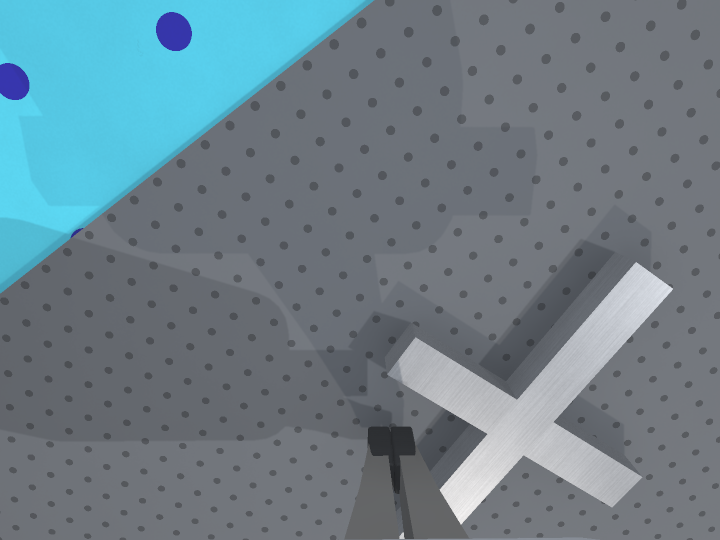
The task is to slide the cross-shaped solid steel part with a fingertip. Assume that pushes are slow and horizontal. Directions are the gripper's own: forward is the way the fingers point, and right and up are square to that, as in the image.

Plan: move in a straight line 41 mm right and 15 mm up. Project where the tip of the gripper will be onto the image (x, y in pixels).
(504, 404)

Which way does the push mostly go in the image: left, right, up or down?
right

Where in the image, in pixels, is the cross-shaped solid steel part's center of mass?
(514, 417)

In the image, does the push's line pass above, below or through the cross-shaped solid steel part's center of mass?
Above it

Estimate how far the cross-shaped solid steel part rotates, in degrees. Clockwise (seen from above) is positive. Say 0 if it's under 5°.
10
